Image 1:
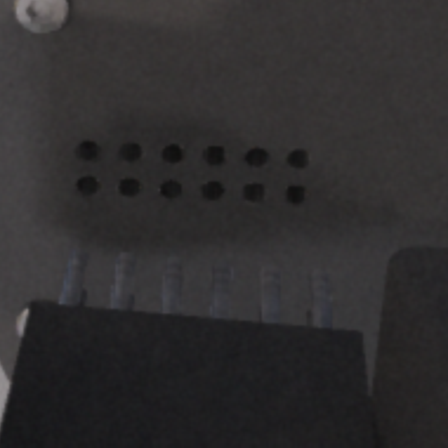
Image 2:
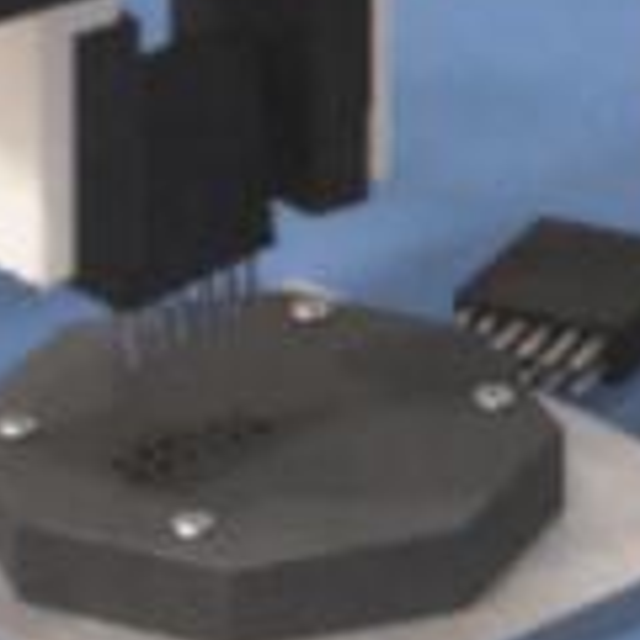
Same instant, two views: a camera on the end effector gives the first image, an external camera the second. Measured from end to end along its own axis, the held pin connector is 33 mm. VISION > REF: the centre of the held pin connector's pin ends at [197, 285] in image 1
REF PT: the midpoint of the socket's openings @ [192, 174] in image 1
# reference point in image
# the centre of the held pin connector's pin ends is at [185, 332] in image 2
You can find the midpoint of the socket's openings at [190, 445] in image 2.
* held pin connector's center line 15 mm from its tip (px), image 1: [186, 443]
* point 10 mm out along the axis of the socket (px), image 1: [195, 250]
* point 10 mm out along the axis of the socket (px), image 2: [186, 365]
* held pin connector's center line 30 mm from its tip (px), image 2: [160, 92]
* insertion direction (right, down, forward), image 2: [0.06, 0.94, 0.33]
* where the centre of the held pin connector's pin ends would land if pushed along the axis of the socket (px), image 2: [190, 444]
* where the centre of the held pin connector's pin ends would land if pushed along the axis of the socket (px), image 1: [193, 172]

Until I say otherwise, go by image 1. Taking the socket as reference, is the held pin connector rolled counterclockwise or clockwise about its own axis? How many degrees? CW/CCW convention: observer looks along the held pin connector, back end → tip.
0 degrees

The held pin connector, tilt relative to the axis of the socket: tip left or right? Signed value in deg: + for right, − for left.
4
